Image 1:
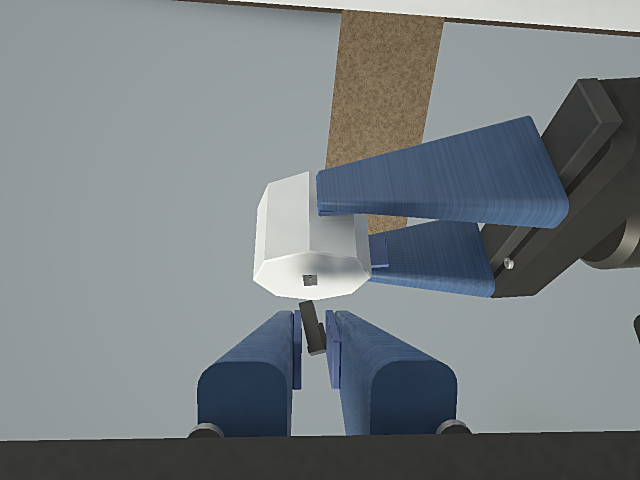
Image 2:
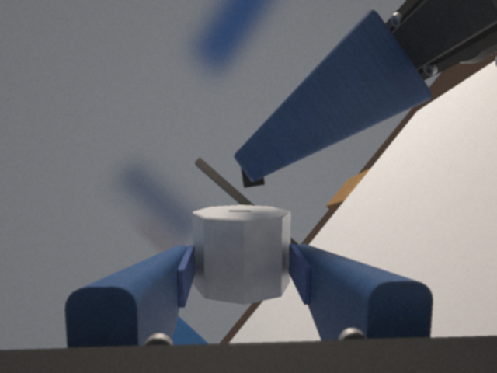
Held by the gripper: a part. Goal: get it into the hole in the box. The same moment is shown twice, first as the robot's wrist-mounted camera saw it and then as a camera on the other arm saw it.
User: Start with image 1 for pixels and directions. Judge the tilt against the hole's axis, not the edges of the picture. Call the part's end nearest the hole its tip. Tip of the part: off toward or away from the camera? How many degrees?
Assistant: Toward, 8°
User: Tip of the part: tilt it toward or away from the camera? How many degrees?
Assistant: Away, 8°
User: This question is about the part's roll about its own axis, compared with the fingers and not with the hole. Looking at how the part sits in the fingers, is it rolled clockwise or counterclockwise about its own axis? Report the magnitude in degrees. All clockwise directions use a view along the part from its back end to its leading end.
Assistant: 7° counterclockwise
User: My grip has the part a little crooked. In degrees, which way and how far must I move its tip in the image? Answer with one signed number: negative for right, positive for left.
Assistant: -12°
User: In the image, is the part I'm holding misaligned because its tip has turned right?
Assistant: No
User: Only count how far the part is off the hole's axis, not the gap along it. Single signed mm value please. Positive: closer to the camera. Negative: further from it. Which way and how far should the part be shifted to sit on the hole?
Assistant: -5.9
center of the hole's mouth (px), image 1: (310, 280)
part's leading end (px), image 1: (306, 303)
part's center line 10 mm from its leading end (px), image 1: (313, 334)
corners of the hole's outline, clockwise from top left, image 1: (302, 275), (316, 274), (317, 285), (304, 285)
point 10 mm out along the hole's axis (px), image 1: (310, 307)
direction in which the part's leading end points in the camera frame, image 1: [-0.23, -0.90, 0.36]
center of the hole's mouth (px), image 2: (239, 210)
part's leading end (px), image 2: (253, 185)
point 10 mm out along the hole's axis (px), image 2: (239, 187)
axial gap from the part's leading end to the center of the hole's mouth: 10.9 mm
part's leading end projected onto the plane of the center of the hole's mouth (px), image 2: (253, 210)
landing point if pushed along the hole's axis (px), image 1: (306, 273)
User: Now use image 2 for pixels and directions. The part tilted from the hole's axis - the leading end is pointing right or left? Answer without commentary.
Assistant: right
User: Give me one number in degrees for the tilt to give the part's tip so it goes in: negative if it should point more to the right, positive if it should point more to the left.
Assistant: +7°
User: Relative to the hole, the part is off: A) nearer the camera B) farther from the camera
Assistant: B
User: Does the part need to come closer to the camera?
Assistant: Yes.
